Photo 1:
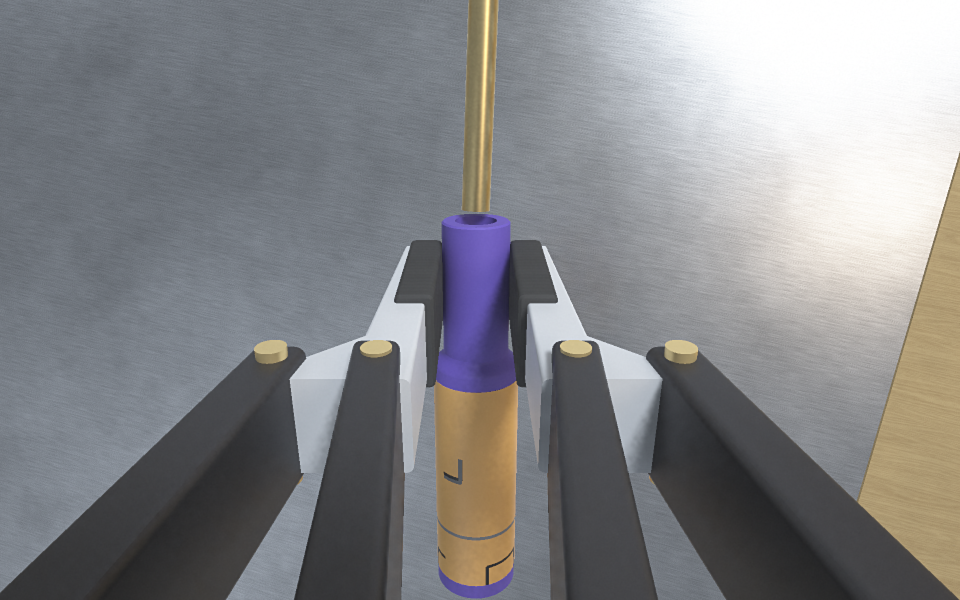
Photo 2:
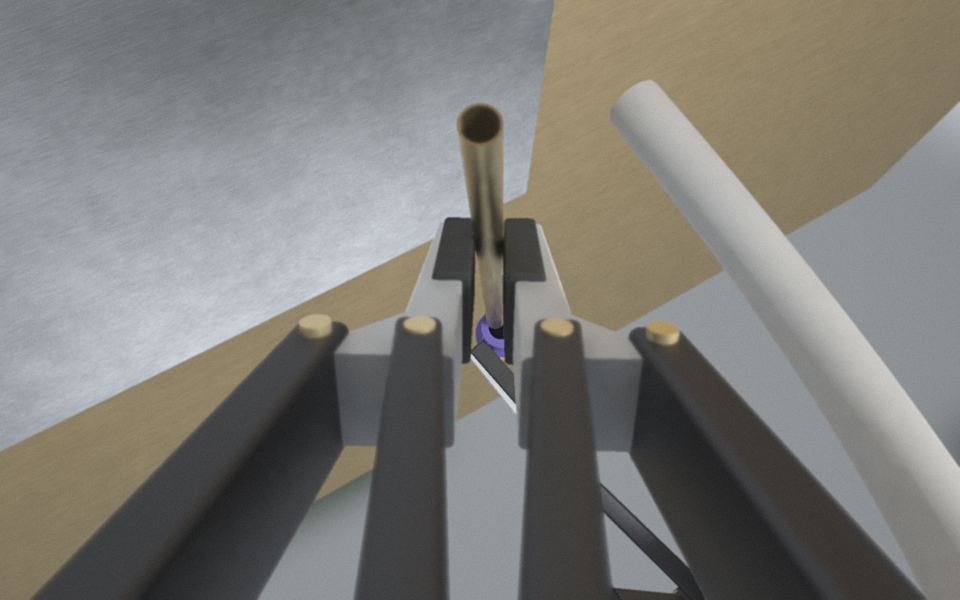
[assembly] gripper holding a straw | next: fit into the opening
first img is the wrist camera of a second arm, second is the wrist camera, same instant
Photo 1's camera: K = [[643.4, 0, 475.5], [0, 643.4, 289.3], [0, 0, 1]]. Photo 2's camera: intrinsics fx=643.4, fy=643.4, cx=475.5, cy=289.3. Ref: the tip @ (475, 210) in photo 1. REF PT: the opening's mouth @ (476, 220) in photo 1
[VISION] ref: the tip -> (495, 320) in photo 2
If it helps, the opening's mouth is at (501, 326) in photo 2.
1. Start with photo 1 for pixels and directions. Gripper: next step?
Tilt the straw's tail end 2.1 degrees to the left and 4.7 degrees toward the viewer, pivoting on its tip. Move the straw 3.2 mm toward the viewer. Then guide it straight in.
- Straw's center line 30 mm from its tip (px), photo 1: (480, 70)
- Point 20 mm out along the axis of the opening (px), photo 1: (476, 127)
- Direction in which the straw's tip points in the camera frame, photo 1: [-0.04, 0.97, 0.24]
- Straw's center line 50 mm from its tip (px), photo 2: (492, 290)
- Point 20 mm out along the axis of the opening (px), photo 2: (502, 322)
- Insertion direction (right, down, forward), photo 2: [0.02, 0.14, 0.99]
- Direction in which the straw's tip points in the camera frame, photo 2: [0.04, 0.22, 0.97]
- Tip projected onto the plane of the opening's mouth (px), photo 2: (495, 320)
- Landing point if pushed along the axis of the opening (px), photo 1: (475, 217)
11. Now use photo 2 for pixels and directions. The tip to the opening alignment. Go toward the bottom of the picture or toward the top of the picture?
Down
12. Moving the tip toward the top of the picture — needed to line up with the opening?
No
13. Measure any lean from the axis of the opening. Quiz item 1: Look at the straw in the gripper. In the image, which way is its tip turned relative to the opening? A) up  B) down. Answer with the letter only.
B
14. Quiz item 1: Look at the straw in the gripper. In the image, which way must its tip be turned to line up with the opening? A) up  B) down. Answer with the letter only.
A
